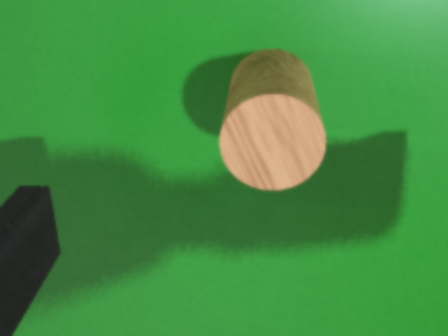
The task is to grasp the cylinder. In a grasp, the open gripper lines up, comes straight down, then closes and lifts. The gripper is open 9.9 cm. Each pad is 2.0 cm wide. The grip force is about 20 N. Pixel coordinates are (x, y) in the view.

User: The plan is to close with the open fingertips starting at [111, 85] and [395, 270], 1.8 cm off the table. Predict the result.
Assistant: A finger catches its edge, and pushes it aside.
